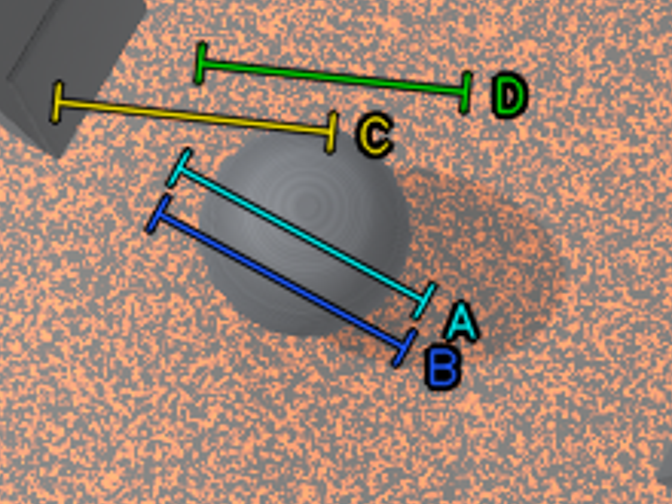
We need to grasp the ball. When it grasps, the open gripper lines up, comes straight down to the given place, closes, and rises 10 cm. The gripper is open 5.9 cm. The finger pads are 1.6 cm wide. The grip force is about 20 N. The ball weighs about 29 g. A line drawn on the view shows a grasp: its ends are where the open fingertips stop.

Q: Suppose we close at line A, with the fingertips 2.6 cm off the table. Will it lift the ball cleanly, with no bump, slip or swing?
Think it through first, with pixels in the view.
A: Open fingertips: (179, 168) and (424, 300)
Way in: clear.
The fingers overlap it by 1.9 cm from their tips.
Width at the pads: 4.3 cm
Once gripped, the pads press on it about 10° from head-on.
Weight: about 29 g
Center of mass: (305, 231), 0.2 cm horizontally from the middle of where it's gripped
The pads can hold that.
Answer: Yes
